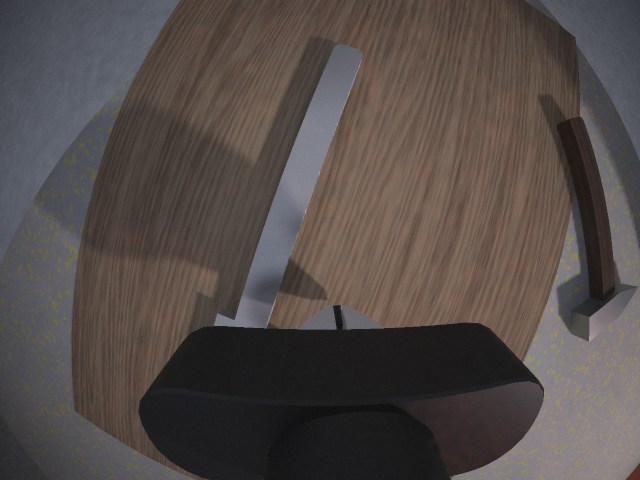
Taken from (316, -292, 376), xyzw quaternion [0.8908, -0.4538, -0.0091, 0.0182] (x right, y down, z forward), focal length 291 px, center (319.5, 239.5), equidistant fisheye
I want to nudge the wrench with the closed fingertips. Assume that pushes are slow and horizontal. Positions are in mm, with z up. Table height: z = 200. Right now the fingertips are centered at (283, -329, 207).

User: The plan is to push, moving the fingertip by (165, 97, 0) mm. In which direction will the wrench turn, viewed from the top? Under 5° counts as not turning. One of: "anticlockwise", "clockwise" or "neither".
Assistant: neither
